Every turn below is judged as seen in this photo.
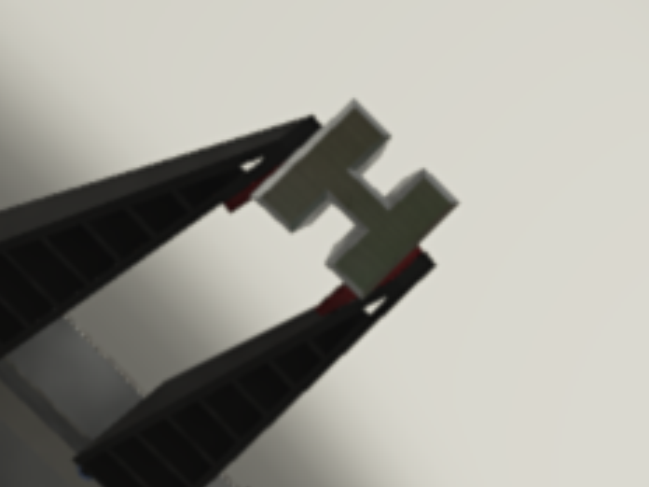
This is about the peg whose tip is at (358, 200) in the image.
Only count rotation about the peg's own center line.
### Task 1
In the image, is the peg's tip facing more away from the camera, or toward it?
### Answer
Toward
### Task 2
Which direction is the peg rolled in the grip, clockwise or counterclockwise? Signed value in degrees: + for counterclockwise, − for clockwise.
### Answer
7.0
